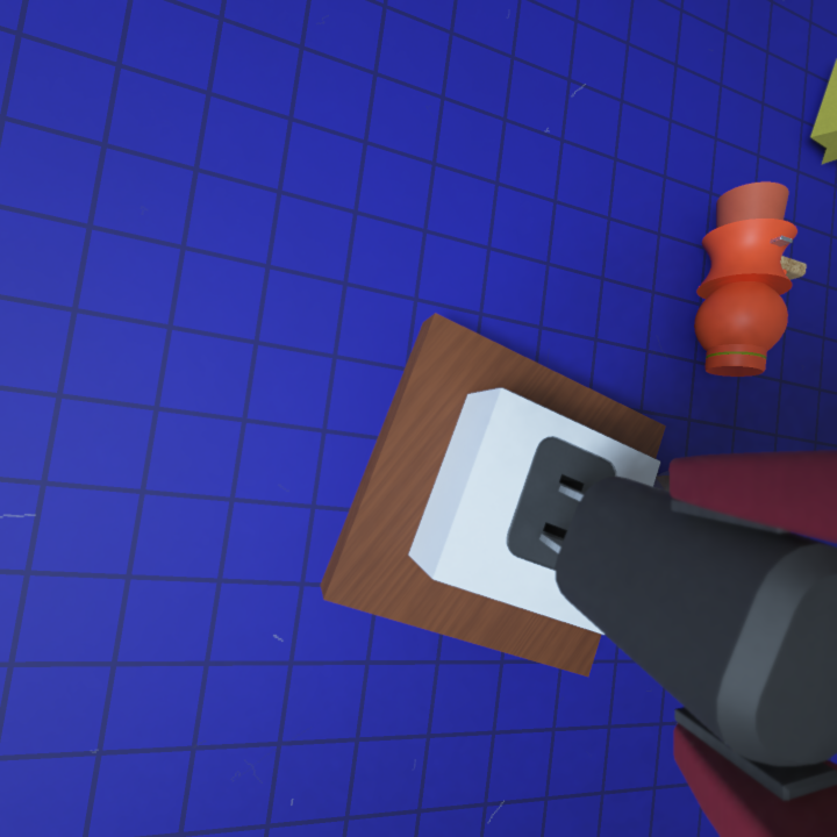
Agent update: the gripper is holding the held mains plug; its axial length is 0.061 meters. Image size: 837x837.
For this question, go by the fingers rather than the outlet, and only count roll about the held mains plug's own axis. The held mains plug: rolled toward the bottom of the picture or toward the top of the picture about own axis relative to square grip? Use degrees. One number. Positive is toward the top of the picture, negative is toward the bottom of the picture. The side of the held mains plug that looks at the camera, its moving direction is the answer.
21.0
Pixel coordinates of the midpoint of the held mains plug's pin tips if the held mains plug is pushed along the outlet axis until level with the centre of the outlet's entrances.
(554, 514)
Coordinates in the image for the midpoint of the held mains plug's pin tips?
(560, 515)
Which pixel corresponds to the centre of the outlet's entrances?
(563, 506)
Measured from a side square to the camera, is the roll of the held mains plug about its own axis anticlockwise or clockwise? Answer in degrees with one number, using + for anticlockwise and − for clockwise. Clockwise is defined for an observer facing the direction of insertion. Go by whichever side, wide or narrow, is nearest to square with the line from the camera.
8.7
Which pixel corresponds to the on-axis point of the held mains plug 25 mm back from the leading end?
(625, 553)
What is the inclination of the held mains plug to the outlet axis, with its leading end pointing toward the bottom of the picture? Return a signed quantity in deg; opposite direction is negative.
-7.4
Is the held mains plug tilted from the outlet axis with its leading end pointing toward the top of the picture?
yes
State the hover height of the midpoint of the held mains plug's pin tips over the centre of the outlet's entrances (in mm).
2.2
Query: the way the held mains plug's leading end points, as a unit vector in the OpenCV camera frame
[-0.21, -0.09, 0.97]
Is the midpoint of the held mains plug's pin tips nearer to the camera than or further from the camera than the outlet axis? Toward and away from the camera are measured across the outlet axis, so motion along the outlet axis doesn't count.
nearer
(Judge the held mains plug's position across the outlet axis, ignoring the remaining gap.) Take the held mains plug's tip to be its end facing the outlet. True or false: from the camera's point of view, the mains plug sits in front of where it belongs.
True
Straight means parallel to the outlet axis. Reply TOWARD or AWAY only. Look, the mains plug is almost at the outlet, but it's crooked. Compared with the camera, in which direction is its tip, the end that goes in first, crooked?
AWAY
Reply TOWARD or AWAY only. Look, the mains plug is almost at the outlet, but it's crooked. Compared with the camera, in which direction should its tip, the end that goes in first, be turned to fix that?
TOWARD
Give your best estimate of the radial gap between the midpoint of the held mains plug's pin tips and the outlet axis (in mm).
3.1
